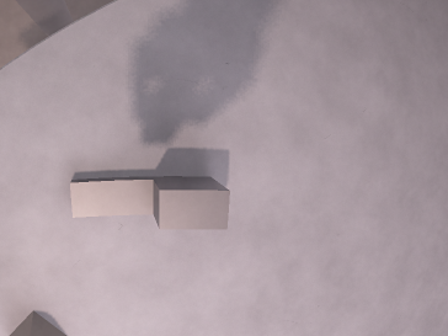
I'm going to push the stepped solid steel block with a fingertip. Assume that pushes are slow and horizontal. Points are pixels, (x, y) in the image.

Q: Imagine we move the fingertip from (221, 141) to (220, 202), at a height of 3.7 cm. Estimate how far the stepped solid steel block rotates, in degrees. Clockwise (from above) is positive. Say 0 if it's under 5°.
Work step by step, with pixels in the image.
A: In the image, it goes mostly down.
The center of mass is at (167, 199). Projected to the push's height, it's at (170, 203).
The push's line passes right of the center of mass.
Pushing down, right of the center of mass, turns it clockwise.
Answer: 20
